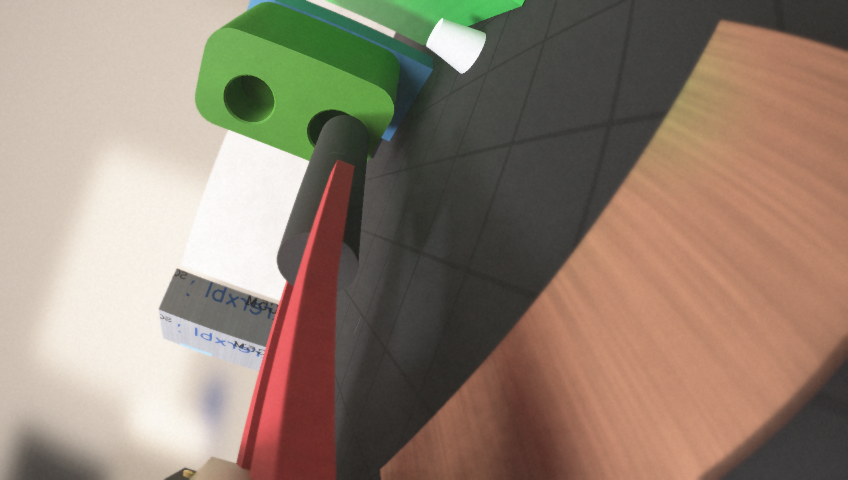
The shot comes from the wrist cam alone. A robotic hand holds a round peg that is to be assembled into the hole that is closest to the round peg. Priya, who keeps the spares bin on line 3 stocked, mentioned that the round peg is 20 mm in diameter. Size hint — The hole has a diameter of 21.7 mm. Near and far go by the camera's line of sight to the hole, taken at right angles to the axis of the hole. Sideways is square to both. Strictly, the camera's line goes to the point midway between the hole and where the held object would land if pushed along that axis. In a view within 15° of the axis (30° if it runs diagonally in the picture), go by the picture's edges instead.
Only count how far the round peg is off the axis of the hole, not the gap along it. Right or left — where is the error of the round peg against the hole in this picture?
Right
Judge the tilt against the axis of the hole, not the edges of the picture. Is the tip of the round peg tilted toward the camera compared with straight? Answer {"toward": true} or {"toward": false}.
{"toward": false}
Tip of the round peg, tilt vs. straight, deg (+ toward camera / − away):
-9.8°
